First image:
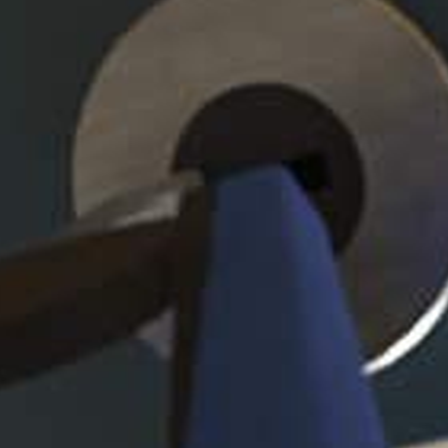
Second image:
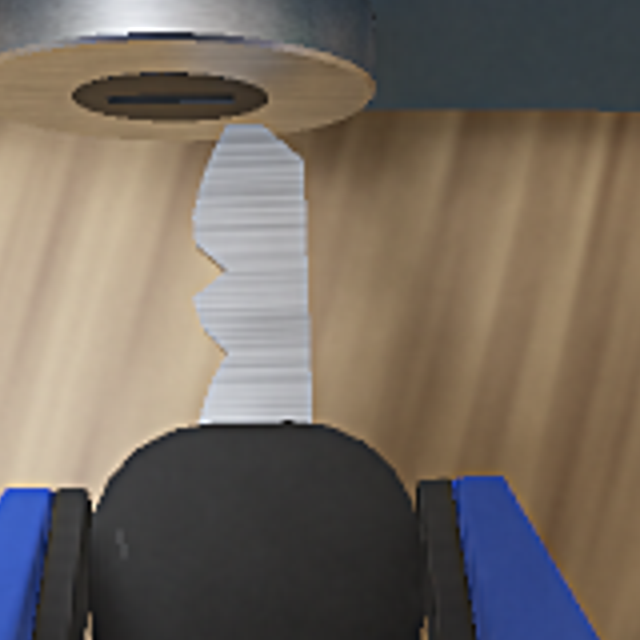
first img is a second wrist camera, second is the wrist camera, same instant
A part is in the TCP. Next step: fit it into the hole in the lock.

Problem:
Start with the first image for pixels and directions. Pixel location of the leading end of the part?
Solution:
x=181, y=186
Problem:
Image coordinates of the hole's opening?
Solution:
x=266, y=186
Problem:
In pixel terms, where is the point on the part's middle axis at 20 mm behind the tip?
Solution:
x=77, y=257
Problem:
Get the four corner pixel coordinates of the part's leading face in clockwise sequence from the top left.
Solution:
x=161, y=178, x=194, y=168, x=202, y=195, x=169, y=204
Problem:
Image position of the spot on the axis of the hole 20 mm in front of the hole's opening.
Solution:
x=173, y=219
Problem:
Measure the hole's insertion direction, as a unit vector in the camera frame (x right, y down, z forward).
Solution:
[0.30, -0.23, 0.93]
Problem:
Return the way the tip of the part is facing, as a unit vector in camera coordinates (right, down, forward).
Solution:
[0.29, -0.34, 0.90]
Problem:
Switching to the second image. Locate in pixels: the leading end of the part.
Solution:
x=244, y=128
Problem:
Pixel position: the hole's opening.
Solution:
x=170, y=98
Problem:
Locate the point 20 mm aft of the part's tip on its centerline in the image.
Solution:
x=250, y=394
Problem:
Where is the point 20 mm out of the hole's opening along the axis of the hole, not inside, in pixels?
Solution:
x=167, y=368
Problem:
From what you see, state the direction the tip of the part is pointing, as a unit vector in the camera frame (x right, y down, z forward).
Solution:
[-0.03, -0.97, 0.24]
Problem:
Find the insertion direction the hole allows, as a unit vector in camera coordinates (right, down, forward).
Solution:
[0.00, -0.99, 0.13]
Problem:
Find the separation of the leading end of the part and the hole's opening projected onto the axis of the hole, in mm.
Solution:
2
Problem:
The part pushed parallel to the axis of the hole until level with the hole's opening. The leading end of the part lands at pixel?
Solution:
x=244, y=103
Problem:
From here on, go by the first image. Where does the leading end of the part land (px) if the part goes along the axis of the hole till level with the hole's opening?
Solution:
x=190, y=184
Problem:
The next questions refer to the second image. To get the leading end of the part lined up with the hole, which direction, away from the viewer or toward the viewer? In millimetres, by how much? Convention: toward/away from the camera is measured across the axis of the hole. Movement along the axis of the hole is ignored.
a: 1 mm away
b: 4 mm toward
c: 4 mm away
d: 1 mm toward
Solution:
d
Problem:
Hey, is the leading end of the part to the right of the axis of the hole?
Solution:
Yes
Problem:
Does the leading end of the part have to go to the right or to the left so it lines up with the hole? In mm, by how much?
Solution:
6 mm left
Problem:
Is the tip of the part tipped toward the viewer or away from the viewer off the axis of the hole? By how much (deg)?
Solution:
6° away
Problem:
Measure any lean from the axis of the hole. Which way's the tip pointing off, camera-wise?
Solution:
Away from the camera.
